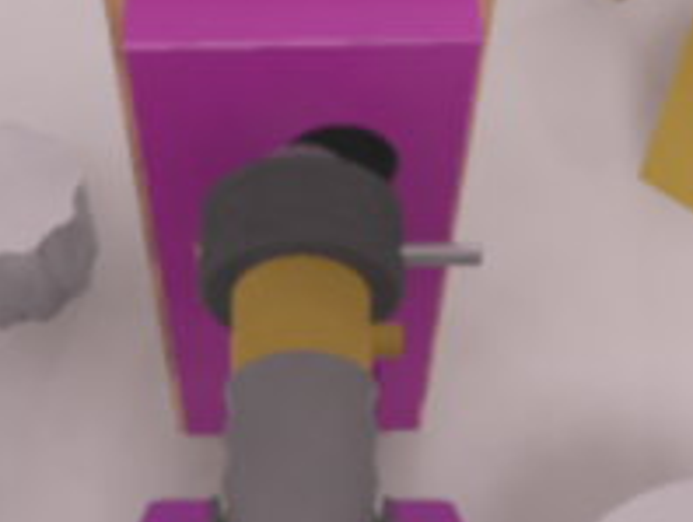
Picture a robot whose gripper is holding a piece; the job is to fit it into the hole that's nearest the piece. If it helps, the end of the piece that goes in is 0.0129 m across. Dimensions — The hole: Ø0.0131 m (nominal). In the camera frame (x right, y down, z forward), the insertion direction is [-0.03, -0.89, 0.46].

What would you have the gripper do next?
Shift the piece 4.4 mm right and 0.8 mm to the near side. Then slide it straight in.
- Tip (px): x=300, y=175
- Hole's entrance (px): x=337, y=166
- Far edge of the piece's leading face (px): x=302, y=205
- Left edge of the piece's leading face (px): x=256, y=176
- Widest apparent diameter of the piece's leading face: 89 px
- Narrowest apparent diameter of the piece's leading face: 60 px
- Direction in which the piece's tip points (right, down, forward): [0.00, -0.88, 0.48]
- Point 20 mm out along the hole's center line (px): x=344, y=307
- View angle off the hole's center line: 50 degrees
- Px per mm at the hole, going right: 8.4
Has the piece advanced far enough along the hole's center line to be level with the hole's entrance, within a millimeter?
Yes
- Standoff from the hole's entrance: 0.3 mm
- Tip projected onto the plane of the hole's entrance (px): x=300, y=173
